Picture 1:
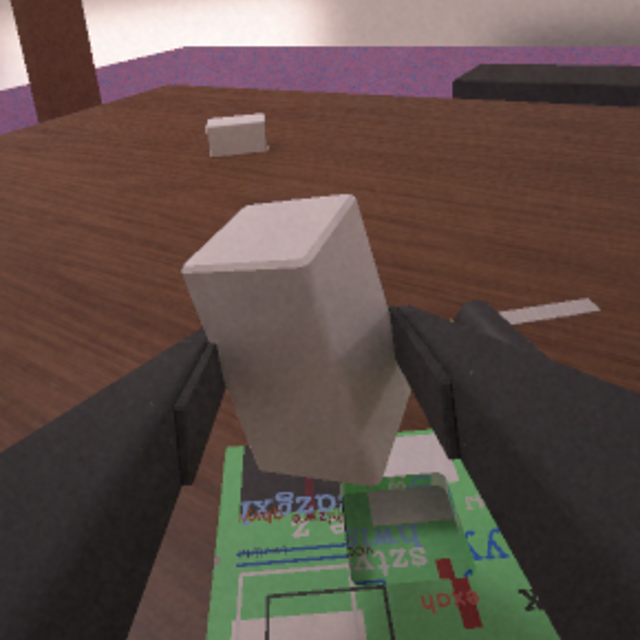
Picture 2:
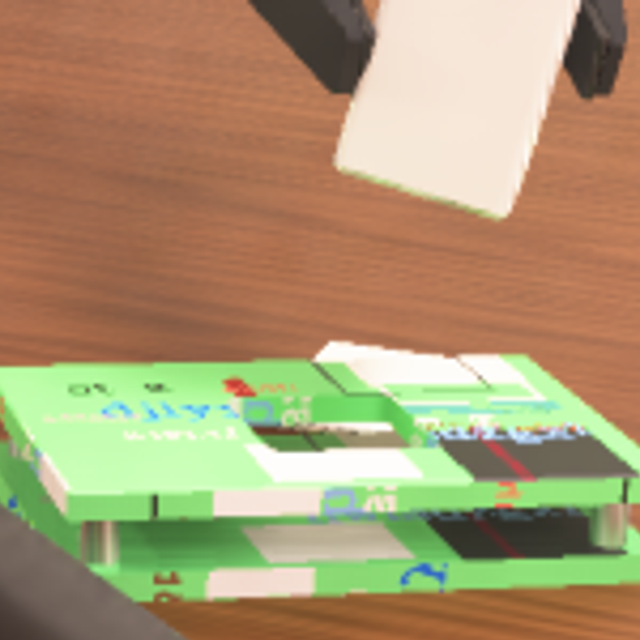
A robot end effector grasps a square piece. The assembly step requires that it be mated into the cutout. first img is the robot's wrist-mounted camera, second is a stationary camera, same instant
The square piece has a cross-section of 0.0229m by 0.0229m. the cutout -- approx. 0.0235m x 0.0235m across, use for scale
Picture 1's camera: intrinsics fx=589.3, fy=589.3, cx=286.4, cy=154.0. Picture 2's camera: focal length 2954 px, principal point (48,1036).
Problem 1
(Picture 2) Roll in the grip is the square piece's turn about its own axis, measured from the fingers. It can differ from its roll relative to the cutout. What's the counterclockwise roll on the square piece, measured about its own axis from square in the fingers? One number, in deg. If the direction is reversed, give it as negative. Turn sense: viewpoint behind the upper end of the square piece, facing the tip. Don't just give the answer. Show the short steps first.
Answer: Across its tip, its midline runs from (348,157) to (505,206)
Square in the fingers, that would run from (351,165) to (500,198)
So it's rolled about 26° clockwise
So: -26

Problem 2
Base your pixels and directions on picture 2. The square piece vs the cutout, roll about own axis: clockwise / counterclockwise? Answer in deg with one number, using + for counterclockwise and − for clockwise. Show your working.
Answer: Across its tip, its midline runs from (348,157) to (505,206)
Matched to the cutout, that would run from (351,165) to (500,198)
So it's rolled about 26° clockwise
So: -26

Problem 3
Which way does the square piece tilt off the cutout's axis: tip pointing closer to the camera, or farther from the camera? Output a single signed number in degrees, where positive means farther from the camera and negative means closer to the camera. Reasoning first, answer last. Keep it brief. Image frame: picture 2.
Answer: If it were straight, the square piece would be seen about 78° from end-on
It's seen about 80° from end-on
Its upper end leans 80 - 78 = 2° farther from the camera, so its tip points closer to the camera
So: -2

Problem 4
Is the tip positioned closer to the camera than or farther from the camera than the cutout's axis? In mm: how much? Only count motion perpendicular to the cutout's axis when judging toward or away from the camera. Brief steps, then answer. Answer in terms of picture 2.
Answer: Picture 2: tip at (426,182), cutout at (331,422)
Picture 1: tip at (338,428), cutout at (402,524)
Let g be the gap along the axis, d the offset away from picture 2's camera, and s the offset to the right in picture 2
s ≈ 9.2 mm
In picture 2 it looks 31.1 mm out along the axis: 0.96 g + 0.29 d = 31.1
In picture 1 it looks 14.0 mm out along the axis: 0.64 g - 0.76 d + 0.14 s = 14.0
Solving: g = 29.9 mm, d = 8.4 mm
So: Farther, 8.4 mm
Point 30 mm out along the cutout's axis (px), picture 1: (396,403)
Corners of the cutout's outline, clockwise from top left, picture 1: (338,480), (444,471), (478,576), (351,587)
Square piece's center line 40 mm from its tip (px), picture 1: (271,232)
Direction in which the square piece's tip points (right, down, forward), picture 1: [0.29, 0.92, 0.26]
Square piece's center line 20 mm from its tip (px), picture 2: (475,25)
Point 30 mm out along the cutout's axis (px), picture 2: (352,191)
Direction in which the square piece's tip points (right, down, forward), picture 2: [-0.25, 0.85, 0.46]
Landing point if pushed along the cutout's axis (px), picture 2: (403,409)
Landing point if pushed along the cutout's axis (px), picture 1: (348,551)

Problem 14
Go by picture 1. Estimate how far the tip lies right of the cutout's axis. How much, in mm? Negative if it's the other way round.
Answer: -11.0

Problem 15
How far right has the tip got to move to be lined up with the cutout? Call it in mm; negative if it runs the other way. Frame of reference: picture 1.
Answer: 11.0
